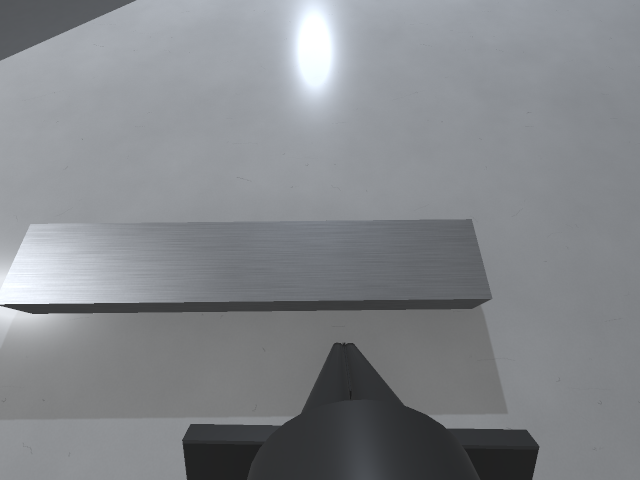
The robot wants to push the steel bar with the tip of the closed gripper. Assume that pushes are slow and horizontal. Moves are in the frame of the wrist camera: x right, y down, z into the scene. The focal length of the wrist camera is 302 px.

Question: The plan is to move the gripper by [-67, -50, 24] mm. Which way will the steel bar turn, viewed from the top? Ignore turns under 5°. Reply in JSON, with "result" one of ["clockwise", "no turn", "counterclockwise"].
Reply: {"result": "no turn"}
